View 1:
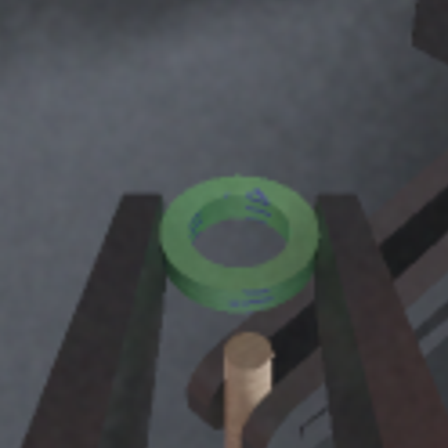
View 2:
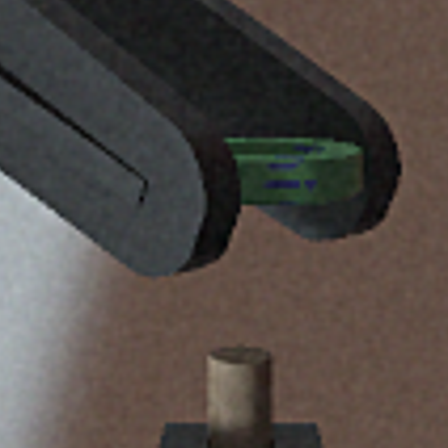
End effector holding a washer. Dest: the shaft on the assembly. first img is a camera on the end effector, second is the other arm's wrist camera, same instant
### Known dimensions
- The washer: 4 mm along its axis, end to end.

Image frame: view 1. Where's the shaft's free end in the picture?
(248, 351)
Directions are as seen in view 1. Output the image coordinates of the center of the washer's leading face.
(239, 253)
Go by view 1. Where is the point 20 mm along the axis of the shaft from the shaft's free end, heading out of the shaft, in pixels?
(248, 258)
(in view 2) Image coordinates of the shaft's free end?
(241, 355)
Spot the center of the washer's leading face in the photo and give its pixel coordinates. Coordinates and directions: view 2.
(263, 189)
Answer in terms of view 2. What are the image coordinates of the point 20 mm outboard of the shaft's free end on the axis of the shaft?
(241, 174)
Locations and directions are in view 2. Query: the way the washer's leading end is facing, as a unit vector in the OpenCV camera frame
[0.00, 0.97, 0.24]
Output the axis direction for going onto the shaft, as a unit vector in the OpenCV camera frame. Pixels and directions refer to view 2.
[0.00, 0.97, 0.24]
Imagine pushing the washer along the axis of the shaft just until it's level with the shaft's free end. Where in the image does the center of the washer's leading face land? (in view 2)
(262, 356)
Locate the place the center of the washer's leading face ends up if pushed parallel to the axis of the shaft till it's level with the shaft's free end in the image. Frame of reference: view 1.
(239, 339)
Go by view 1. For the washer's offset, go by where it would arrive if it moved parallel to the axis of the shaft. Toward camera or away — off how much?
2 mm away from the camera.
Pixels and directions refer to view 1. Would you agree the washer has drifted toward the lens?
No
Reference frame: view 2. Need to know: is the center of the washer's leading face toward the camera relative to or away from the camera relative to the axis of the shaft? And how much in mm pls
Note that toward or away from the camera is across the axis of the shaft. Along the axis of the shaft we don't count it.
1 mm toward
